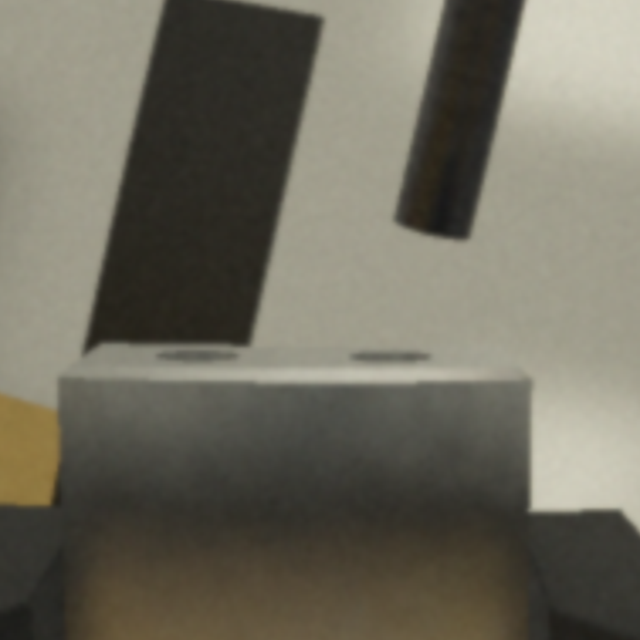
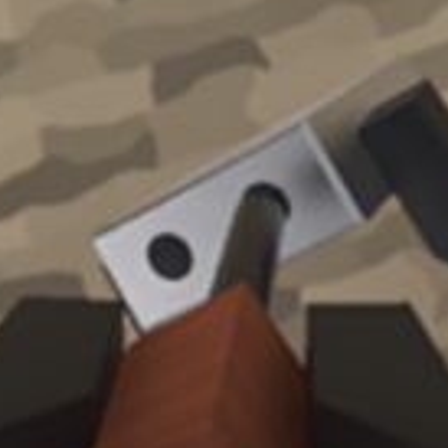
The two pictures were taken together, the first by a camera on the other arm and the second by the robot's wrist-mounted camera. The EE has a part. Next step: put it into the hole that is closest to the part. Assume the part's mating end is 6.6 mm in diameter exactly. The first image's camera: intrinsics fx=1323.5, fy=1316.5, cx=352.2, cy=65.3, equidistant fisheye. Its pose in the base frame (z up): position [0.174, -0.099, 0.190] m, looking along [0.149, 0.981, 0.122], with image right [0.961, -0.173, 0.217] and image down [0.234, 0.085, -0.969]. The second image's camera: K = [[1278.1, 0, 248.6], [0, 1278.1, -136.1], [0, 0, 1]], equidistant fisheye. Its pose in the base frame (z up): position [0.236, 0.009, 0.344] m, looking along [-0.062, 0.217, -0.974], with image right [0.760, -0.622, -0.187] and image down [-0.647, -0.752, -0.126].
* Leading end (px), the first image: (432, 228)
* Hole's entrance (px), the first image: (390, 356)
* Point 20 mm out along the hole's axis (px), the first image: (390, 119)
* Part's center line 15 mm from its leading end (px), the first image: (473, 53)
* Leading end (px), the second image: (258, 221)
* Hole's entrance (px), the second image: (264, 207)
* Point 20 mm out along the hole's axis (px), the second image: (206, 252)
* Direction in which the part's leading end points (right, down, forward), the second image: [0.08, -0.05, 1.00]
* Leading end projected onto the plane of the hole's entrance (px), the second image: (287, 198)
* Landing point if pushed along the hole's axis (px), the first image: (431, 356)
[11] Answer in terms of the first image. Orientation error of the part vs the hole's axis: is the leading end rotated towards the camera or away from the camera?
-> Away
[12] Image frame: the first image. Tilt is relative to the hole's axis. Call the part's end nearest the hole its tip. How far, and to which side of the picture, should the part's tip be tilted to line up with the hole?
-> 13.0° to the right
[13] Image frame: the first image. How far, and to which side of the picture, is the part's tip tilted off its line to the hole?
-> 13.0° to the left
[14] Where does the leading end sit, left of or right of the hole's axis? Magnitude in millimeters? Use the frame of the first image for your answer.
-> Right, 3.4 mm
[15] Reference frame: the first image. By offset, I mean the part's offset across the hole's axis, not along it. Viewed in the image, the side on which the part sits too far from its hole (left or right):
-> Right
